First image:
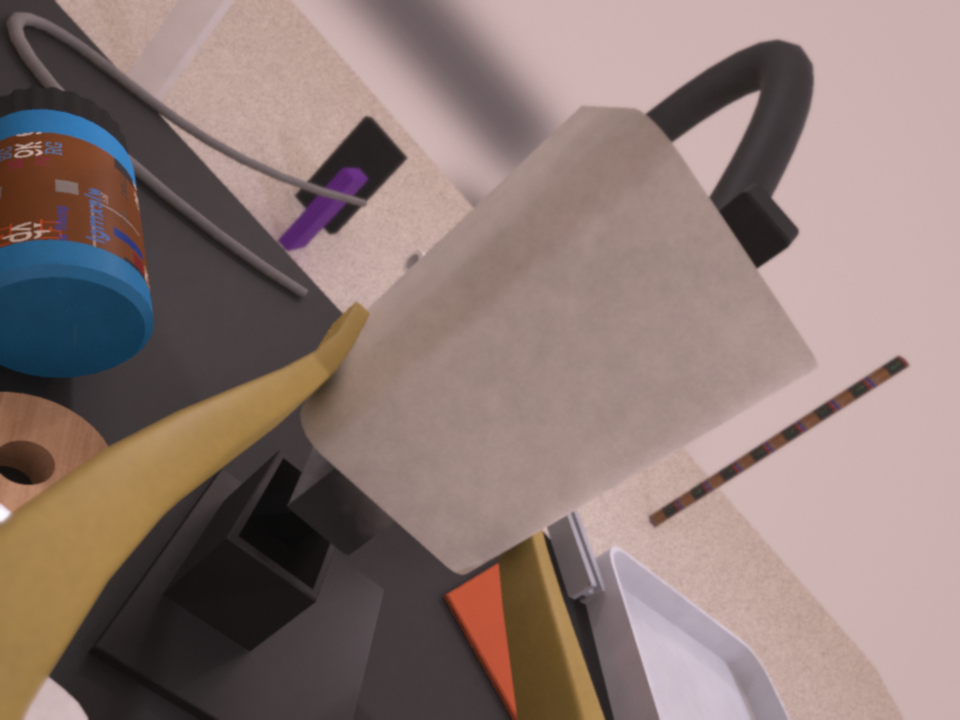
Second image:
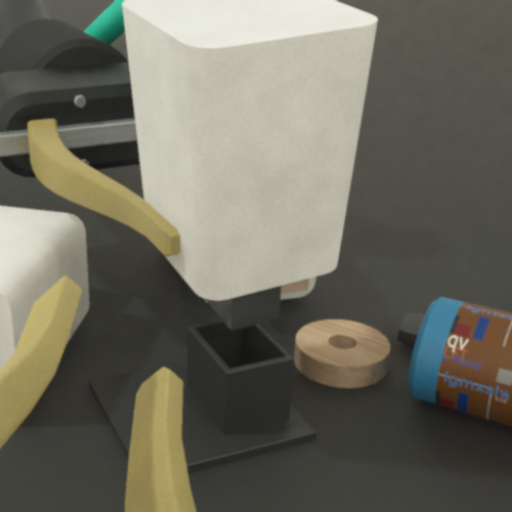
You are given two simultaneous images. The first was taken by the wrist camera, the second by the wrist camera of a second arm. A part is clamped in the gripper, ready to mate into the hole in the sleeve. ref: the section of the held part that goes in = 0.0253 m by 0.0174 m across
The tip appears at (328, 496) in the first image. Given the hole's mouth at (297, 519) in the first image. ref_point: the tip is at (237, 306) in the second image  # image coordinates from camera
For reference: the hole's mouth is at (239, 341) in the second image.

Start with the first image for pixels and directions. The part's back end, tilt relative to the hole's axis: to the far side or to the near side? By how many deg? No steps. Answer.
6° to the far side
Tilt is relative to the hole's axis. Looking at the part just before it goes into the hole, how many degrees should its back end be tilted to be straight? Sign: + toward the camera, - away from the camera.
+6°
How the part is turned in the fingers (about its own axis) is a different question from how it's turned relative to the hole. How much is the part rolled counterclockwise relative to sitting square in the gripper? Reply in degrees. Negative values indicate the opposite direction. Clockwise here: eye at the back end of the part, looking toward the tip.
0
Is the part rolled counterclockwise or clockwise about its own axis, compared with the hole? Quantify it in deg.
1° counterclockwise
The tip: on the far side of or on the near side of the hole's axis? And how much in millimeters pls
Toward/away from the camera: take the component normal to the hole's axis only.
2 mm to the near side
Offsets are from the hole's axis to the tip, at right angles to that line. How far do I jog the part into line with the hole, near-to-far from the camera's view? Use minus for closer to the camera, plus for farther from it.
+2 mm
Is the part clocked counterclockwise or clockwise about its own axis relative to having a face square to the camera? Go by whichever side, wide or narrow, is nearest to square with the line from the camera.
counterclockwise
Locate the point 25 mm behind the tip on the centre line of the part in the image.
(409, 434)
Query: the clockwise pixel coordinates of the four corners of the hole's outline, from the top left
(283, 457), (344, 505), (313, 589), (238, 536)
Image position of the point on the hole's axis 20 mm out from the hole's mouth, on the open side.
(352, 473)
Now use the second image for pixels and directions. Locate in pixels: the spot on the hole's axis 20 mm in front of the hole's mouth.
(241, 288)
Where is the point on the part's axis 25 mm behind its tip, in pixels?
(239, 240)
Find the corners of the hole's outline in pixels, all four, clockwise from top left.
(194, 327), (247, 317), (286, 356), (229, 368)
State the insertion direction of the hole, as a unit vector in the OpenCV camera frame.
[0.00, 0.89, 0.46]
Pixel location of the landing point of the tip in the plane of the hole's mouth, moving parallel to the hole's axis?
(236, 338)
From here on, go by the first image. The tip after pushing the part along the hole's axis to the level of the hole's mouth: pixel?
(294, 525)
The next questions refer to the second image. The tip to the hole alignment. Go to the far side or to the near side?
near side
